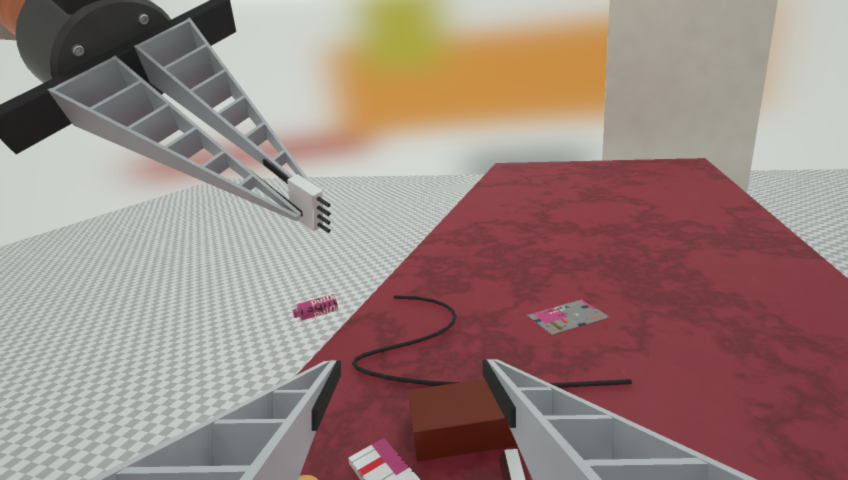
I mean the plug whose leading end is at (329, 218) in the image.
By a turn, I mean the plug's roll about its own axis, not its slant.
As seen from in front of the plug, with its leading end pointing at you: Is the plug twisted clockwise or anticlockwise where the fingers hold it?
Clockwise
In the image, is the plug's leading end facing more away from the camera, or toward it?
Toward
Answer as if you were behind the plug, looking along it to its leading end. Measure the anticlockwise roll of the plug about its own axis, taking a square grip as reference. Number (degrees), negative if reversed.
15
